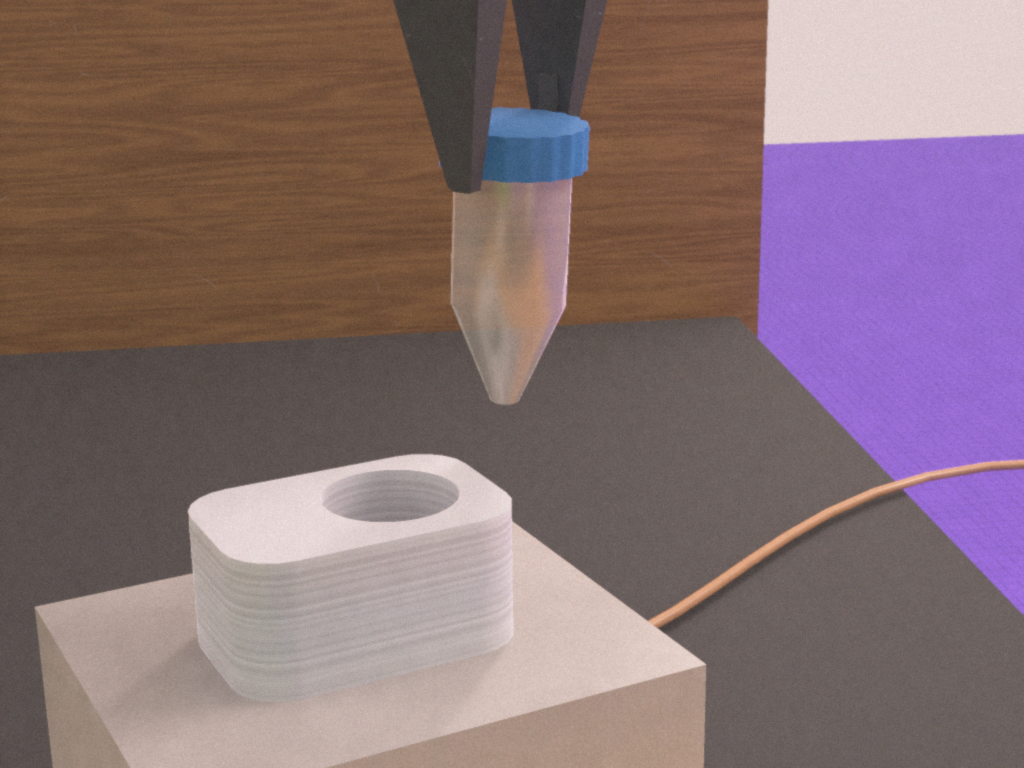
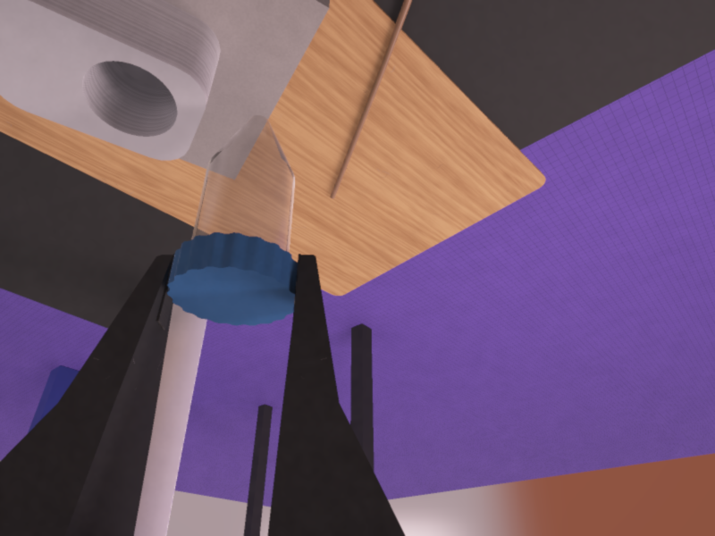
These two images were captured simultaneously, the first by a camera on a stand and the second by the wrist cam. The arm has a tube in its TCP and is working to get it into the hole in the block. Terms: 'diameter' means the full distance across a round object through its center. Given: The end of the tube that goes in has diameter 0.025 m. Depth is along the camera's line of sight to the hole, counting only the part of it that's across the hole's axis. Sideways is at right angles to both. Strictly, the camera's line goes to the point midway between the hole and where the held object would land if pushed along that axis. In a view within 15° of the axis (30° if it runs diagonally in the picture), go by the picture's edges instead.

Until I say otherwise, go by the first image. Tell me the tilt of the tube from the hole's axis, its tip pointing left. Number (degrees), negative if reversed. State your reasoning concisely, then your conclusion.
Tip at (504, 399)
50 mm back along its center line: (512, 178)
If it were straight, that would be at (500, 176)
The difference has a component of 11.4 px right
At about 4.72 px/mm, that's 11.4 / 4.72 = 2.4 mm
Its back end leans asin(2.4 / 50) = 3° that way, so its tip points left
Final answer: 3
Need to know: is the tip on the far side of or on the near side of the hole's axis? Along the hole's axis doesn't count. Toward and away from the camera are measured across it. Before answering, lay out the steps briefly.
The first image: tip at (504, 399), hole at (390, 494)
The second image: tip at (259, 123), hole at (130, 101)
Let g be the gap along the axis, d the offset away from the first image's camera, and s the offset to the right in the first image
s ≈ 24.8 mm
In the first image it looks 20.0 mm out along the axis: 0.93 g + 0.37 d - 0.01 s = 20.0
In the second image it looks -11.4 mm out along the axis: 0.68 g - 0.69 d + 0.25 s = -11.4
Solving: g = 8.4 mm, d = 33.7 mm
Final answer: far side
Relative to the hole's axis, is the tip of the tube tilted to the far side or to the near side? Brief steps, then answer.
Tip at (504, 399)
50 mm back along its center line: (512, 178)
If it were straight, that would be at (500, 176)
The difference has a component of 1.6 px to the near side
At about 0.96 px/mm, that's 1.6 / 0.96 = 1.7 mm
Its back end leans asin(1.7 / 50) = 2° that way, so its tip points to the far side
Final answer: far side
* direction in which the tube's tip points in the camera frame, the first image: [-0.04, 0.94, 0.34]
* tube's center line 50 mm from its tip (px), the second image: (239, 258)
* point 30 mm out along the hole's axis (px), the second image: (103, 168)
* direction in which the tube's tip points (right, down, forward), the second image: [0.00, -0.85, 0.52]
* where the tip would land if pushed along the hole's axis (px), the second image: (262, 105)
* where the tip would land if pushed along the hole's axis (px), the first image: (505, 435)
